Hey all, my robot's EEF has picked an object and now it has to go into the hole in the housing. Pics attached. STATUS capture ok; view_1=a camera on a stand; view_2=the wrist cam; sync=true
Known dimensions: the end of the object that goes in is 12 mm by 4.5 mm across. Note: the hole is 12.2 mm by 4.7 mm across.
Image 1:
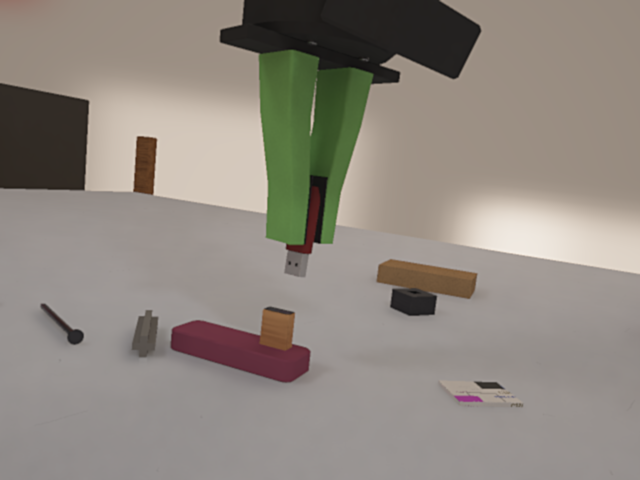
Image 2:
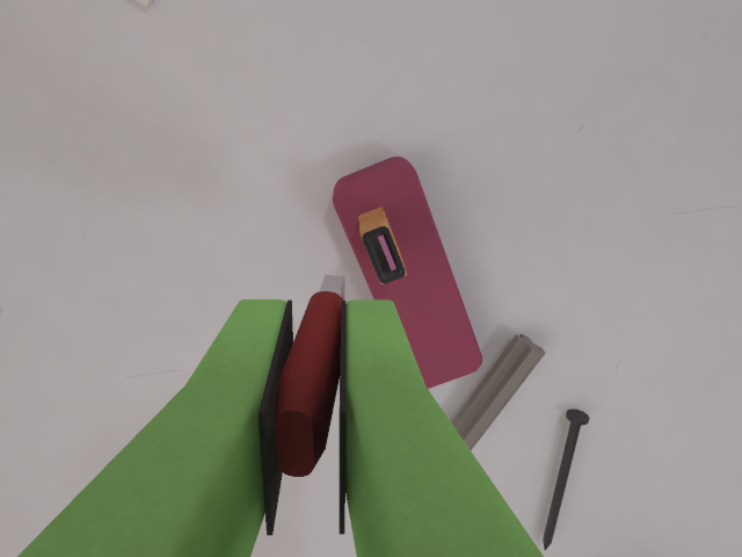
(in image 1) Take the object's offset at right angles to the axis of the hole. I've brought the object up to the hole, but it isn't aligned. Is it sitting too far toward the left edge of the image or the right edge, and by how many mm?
The right edge, 5.9 mm
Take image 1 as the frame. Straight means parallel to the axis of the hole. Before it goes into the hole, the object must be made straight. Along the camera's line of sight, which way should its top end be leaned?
Toward the camera
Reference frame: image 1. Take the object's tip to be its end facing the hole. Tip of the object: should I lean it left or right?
Right.
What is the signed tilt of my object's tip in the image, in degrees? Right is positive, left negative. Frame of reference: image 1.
-3°
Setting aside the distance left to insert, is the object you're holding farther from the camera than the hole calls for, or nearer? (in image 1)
Farther
